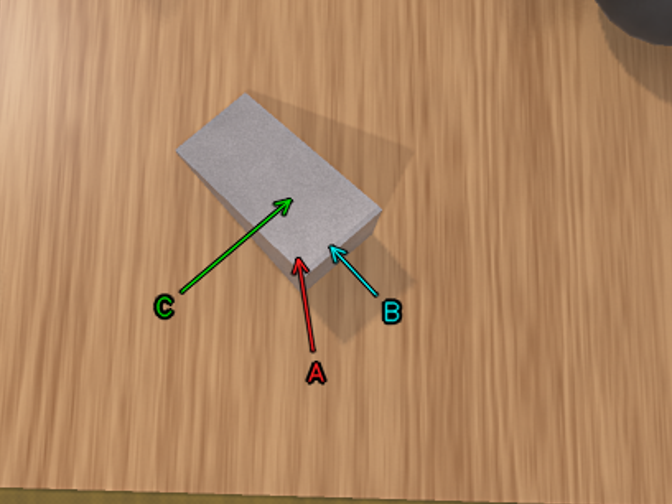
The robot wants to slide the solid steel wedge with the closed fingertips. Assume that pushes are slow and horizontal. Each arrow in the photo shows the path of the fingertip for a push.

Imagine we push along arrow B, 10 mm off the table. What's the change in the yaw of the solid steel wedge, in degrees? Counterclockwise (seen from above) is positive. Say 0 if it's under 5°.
0
